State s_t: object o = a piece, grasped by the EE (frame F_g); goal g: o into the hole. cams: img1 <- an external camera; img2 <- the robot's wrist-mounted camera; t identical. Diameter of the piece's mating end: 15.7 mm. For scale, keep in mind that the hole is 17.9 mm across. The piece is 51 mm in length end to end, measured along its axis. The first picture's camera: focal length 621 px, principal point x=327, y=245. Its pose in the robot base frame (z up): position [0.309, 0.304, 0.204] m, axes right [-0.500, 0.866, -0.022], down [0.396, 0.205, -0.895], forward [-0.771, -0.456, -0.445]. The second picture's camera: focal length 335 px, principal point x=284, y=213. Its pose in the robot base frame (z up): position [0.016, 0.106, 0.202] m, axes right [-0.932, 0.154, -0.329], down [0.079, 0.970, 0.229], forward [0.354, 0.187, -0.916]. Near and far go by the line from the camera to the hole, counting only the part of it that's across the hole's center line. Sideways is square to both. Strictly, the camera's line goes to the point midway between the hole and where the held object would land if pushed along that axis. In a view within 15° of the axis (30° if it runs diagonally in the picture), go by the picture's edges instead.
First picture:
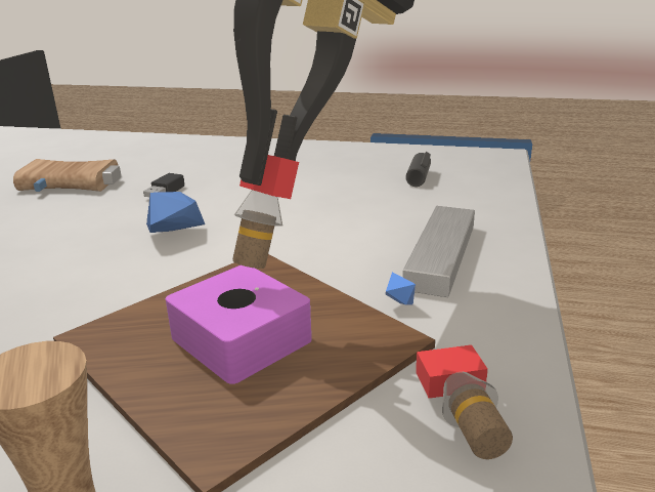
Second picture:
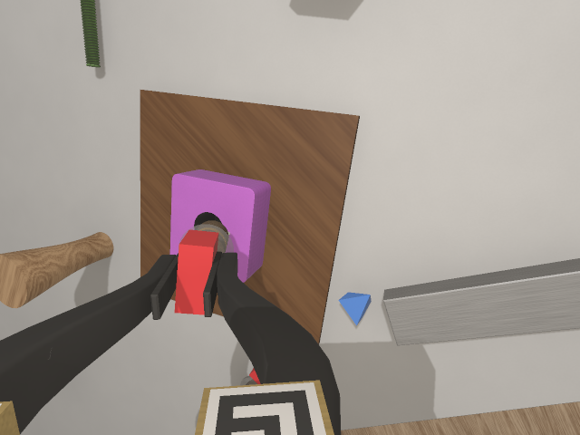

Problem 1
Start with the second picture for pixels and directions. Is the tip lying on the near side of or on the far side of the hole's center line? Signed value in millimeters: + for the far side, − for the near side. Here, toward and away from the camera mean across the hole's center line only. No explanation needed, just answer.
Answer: -9.5

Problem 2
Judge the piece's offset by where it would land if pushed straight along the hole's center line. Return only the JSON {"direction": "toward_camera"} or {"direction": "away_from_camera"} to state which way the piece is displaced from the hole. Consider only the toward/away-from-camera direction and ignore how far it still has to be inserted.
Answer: {"direction": "toward_camera"}

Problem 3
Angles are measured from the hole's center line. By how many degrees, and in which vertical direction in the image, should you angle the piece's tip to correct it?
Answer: 10.9° down

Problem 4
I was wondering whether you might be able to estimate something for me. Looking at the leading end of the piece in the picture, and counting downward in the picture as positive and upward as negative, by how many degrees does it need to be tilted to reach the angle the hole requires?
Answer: +10.9°

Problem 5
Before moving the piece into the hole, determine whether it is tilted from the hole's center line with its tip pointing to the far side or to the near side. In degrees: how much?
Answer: 21.8 deg to the far side
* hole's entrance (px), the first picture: x=236, y=298
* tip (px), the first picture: x=248, y=264
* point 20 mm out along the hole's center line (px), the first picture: x=232, y=260
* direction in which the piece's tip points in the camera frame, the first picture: [-0.23, 0.97, 0.12]
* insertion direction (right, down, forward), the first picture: [0.02, 0.90, 0.45]
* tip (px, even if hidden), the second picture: x=212, y=235
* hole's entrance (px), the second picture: x=208, y=228
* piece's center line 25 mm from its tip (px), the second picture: x=205, y=253
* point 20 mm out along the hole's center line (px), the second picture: x=185, y=239
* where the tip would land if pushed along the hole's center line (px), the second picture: x=225, y=228
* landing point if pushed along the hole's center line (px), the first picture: x=250, y=288

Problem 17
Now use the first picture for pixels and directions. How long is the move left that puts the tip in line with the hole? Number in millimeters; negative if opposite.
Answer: 7.1

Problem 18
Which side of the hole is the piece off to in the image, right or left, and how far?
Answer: Right, 7.1 mm
